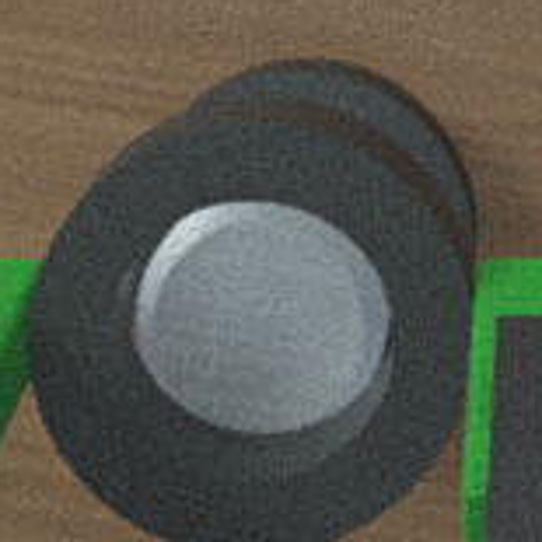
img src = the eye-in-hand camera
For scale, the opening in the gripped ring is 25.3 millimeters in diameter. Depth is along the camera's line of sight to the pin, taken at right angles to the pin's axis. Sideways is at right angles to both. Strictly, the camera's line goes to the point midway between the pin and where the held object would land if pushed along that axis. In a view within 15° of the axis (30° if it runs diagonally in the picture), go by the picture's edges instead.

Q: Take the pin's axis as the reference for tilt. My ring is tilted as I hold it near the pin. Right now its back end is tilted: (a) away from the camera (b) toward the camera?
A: a
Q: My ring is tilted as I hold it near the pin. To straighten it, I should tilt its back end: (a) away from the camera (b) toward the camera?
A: b
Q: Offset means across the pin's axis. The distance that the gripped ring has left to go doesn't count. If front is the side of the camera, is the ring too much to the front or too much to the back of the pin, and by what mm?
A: Too much to the front, 3.7 mm.
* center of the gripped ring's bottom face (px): (264, 302)
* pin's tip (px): (257, 327)
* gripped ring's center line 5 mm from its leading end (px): (256, 326)
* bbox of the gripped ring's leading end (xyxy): [52, 95, 474, 505]
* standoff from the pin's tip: 3.2 mm
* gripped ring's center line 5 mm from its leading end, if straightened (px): (254, 322)
